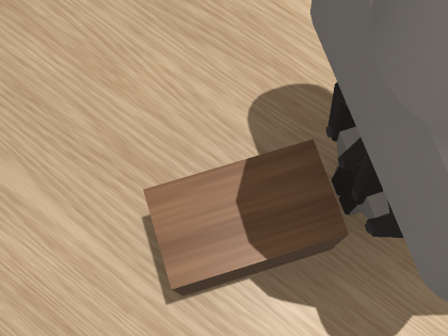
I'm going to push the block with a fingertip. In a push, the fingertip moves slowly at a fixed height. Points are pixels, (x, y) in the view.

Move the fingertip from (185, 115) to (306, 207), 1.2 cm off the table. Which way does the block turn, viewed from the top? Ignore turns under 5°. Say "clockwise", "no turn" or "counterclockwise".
clockwise
